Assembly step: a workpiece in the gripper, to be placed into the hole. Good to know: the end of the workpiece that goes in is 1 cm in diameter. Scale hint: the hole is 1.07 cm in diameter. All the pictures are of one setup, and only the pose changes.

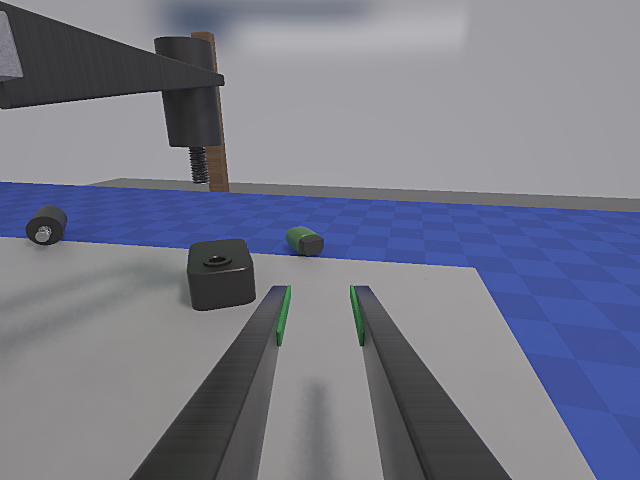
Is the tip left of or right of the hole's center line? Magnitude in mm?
Left, 4 mm

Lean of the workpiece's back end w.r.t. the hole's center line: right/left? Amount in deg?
0.0 degrees

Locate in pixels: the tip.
x=201, y=183

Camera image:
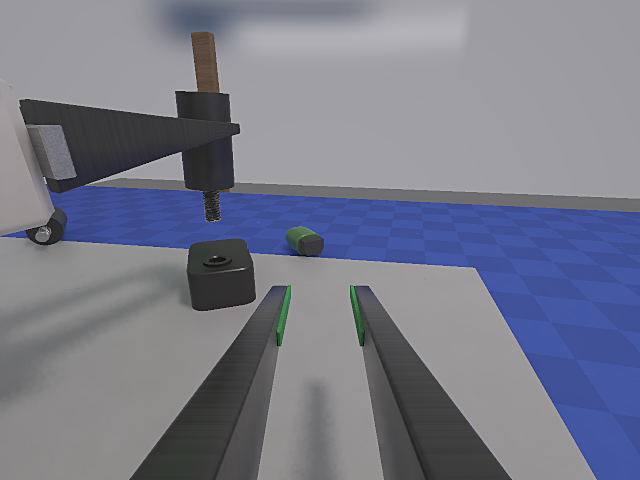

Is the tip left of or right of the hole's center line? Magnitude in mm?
0 mm

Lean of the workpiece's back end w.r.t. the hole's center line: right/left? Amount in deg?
Right, 1.9 degrees

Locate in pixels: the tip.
x=213, y=219

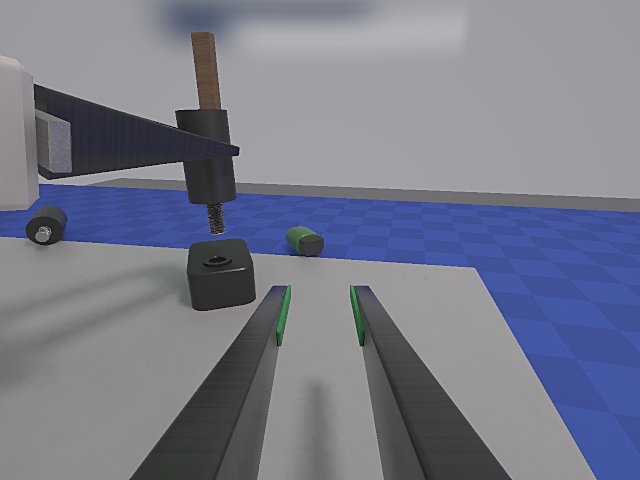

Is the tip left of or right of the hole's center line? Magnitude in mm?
Right, 2 mm

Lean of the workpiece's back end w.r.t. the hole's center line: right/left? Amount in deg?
Left, 1.0 degrees

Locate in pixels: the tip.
x=217, y=233

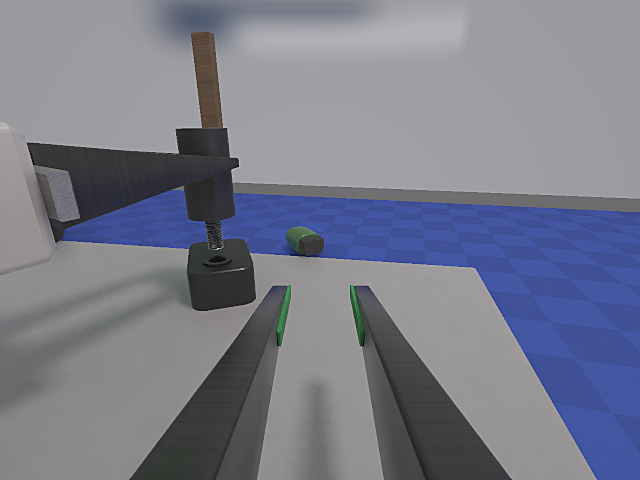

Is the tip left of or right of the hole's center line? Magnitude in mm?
0 mm

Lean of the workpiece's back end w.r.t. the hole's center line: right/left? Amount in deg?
0.0 degrees

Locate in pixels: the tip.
x=216, y=247

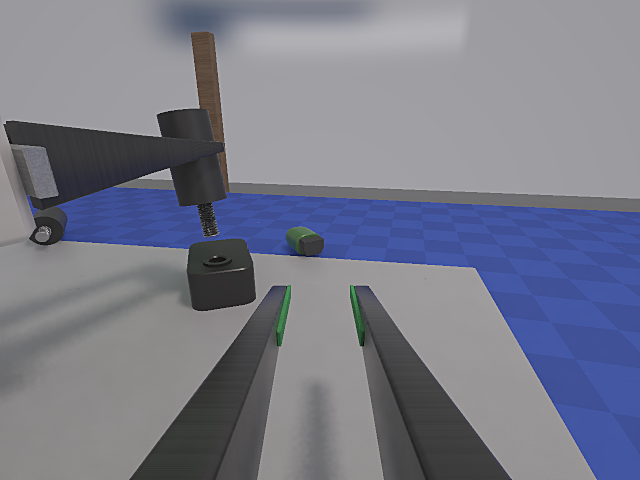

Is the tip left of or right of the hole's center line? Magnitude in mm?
Left, 2 mm

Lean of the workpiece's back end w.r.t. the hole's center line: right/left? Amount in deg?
Left, 5.9 degrees

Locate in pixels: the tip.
x=211, y=235

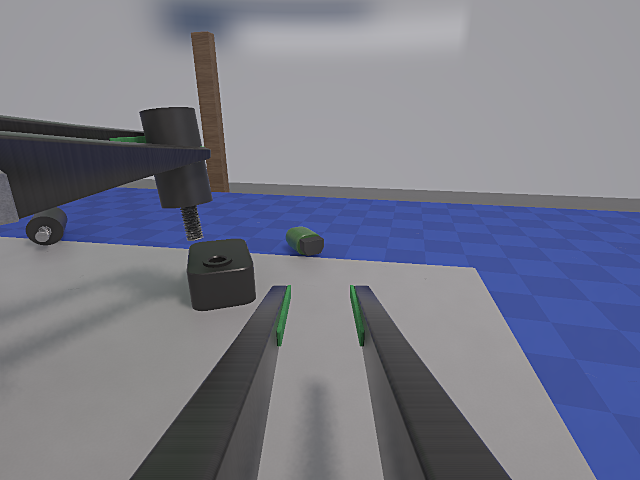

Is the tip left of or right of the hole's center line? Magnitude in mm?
Left, 11 mm

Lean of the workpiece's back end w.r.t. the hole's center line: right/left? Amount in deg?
Left, 4.1 degrees

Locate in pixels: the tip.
x=195, y=238

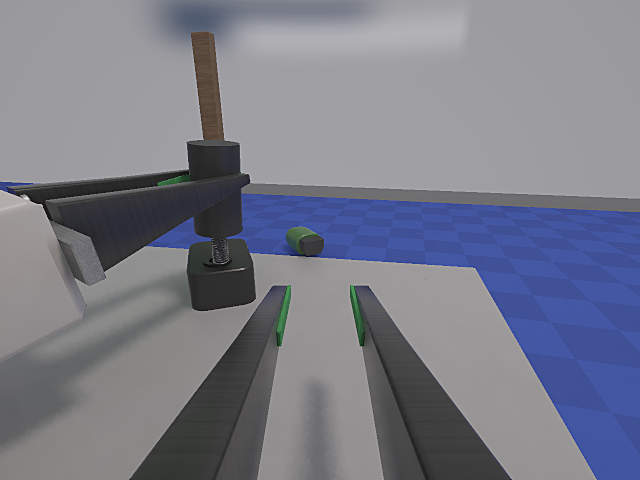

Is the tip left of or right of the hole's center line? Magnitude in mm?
Right, 2 mm

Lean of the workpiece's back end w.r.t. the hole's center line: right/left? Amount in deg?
Right, 2.7 degrees

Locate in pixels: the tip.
x=220, y=261

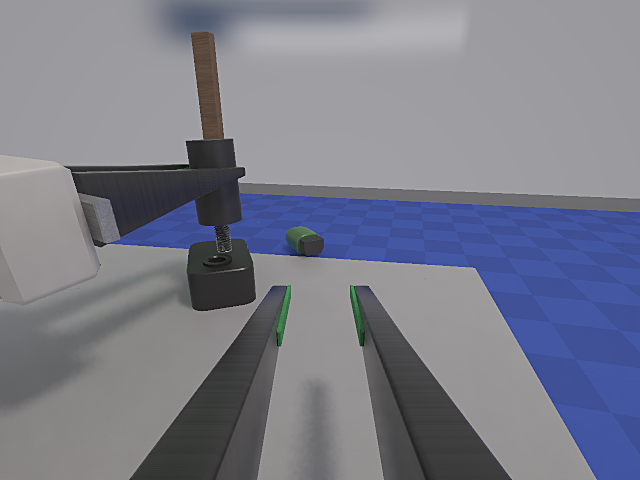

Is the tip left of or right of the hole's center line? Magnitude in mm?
Right, 5 mm

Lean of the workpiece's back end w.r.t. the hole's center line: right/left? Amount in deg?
Left, 1.3 degrees

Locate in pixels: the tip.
x=224, y=250
